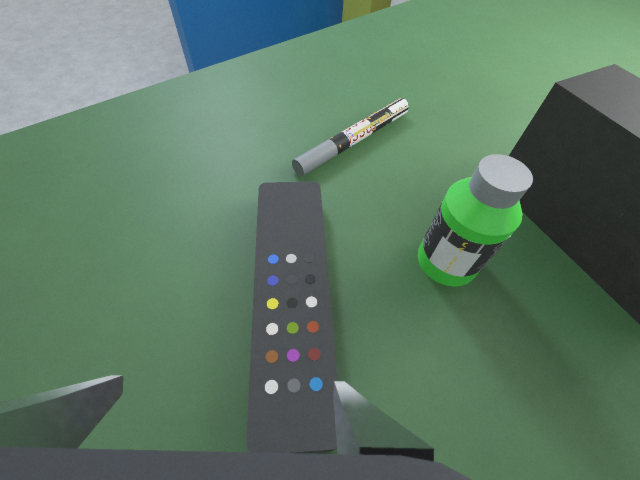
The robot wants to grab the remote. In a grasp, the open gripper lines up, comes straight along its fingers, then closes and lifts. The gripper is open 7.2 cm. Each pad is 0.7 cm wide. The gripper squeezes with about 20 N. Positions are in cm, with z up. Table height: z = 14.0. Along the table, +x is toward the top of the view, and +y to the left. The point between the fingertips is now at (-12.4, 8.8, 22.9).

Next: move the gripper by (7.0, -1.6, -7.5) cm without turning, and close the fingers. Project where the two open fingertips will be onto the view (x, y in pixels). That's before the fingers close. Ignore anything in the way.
(236, 293) and (348, 297)

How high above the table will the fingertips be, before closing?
1.5 cm

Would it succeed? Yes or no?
Yes

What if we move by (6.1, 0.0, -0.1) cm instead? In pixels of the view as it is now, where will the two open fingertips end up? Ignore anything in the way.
(168, 239) and (330, 245)

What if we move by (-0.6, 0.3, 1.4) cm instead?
(83, 395) and (326, 401)
